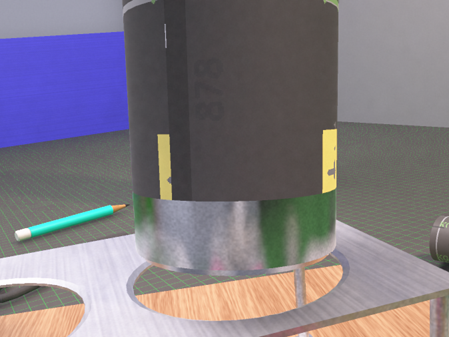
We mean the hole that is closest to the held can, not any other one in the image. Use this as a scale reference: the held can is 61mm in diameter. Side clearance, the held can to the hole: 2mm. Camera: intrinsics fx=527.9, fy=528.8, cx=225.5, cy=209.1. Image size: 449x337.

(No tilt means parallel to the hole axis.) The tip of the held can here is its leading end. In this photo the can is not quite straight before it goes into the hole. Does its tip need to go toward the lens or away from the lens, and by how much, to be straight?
Away from the lens, 5°

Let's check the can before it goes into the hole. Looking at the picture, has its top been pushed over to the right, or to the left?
Right

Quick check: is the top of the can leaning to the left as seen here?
No.

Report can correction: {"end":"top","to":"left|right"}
{"end":"top","to":"left"}
